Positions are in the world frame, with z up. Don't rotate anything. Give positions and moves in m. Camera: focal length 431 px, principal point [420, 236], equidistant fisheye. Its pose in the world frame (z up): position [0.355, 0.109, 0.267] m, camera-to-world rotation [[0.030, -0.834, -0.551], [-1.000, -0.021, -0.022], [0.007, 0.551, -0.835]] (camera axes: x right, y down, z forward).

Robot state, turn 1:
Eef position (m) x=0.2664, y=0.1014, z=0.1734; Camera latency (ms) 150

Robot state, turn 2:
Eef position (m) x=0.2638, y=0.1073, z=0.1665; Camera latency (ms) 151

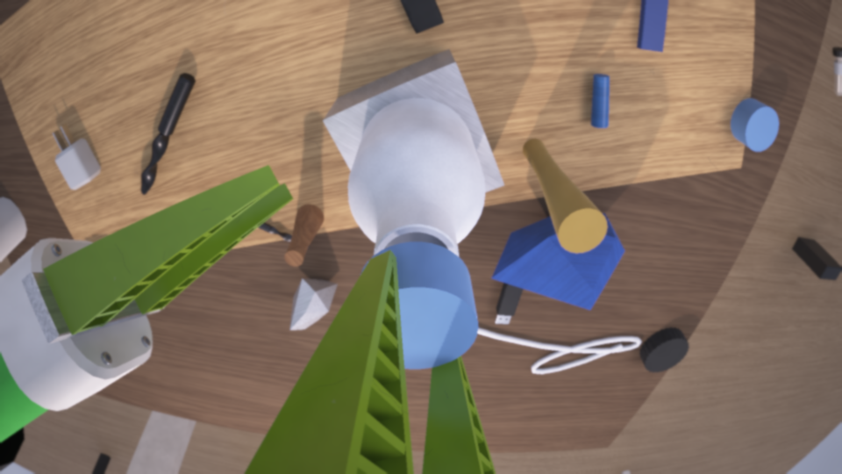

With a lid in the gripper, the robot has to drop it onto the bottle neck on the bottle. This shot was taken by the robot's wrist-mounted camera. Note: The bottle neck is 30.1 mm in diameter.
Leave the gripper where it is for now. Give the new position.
x=0.2638, y=0.1073, z=0.1665
